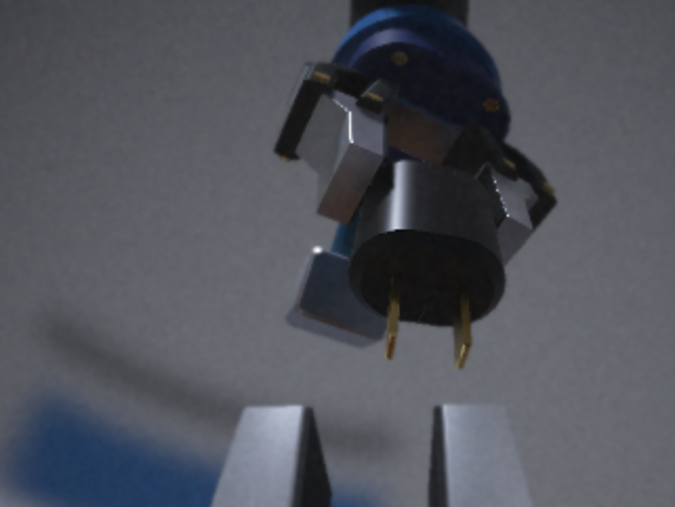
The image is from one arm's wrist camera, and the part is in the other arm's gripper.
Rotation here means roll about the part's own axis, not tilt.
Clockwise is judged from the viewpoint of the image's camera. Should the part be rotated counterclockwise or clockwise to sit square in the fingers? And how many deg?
Clockwise, 19 deg

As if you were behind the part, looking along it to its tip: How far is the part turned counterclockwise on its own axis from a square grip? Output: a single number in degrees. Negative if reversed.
-19
